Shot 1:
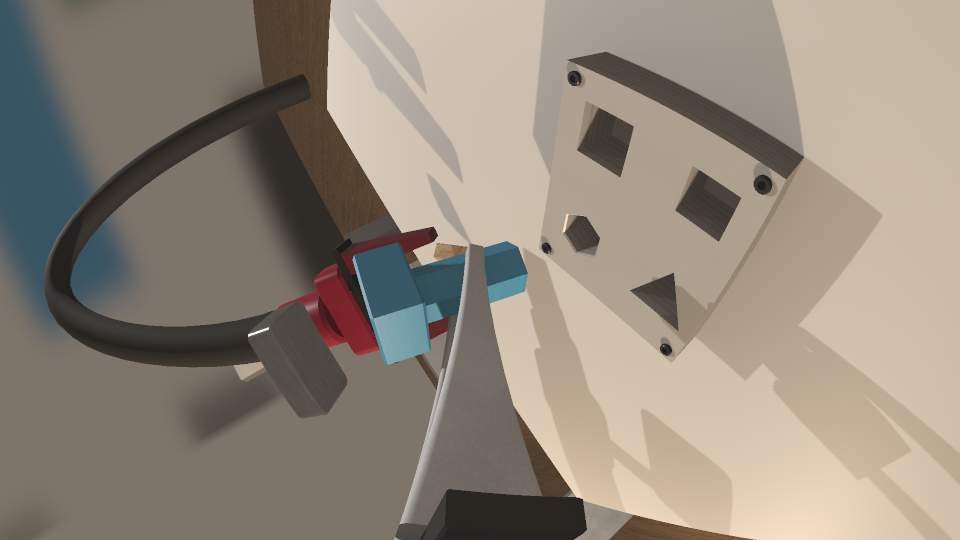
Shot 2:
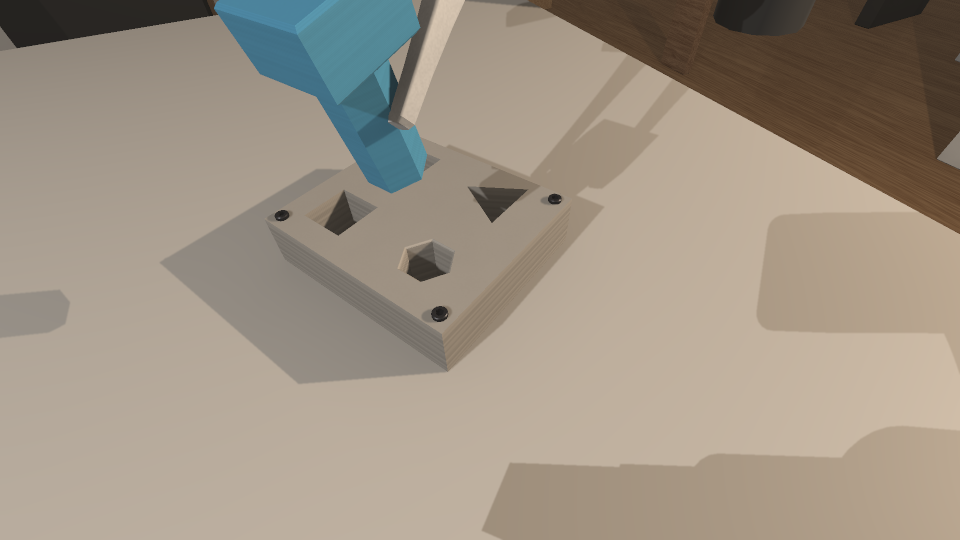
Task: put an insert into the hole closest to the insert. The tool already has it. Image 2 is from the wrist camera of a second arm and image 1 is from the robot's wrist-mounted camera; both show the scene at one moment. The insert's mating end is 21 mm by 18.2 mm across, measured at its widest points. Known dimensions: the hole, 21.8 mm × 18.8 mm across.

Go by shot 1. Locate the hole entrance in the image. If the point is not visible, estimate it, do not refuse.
(580, 235)

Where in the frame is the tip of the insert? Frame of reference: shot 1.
(515, 266)

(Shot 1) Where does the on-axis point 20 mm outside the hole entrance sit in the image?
(549, 255)

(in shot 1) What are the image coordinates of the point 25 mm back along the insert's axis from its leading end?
(455, 284)

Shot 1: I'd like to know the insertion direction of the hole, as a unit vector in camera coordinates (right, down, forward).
[0.78, -0.46, 0.42]

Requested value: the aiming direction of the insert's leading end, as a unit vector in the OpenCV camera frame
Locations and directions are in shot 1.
[0.92, -0.28, 0.28]

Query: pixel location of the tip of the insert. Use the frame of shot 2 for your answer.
(397, 168)

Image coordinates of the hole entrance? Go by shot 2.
(426, 259)

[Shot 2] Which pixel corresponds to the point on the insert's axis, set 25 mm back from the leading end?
(366, 105)

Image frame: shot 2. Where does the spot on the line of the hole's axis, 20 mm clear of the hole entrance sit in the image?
(419, 219)

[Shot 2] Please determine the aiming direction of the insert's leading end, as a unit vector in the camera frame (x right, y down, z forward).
[0.19, 0.50, 0.85]

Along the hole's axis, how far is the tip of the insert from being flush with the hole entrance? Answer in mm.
39.2 mm

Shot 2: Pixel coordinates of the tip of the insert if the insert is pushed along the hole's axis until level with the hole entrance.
(414, 253)

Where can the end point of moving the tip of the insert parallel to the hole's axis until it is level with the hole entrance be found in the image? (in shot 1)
(582, 225)

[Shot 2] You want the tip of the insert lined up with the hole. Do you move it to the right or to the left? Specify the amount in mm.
4.1 mm right

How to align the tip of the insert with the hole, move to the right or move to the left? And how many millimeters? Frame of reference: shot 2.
4.1 mm right

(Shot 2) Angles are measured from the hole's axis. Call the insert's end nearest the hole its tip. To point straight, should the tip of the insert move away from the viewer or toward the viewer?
toward

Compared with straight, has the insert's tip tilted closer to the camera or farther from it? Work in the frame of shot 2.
Farther from the camera.

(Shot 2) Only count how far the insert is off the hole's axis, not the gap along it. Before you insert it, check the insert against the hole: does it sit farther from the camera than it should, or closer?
Farther

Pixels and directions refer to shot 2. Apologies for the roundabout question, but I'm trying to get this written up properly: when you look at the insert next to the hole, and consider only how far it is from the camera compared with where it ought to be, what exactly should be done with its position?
Move it closer to the camera

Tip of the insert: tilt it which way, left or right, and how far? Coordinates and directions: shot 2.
12° to the left

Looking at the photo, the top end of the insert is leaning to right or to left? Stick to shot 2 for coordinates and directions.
left

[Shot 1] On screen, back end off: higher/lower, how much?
Higher, 13°

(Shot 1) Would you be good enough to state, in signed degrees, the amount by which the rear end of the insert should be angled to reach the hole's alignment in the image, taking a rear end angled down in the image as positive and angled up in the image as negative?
+13°
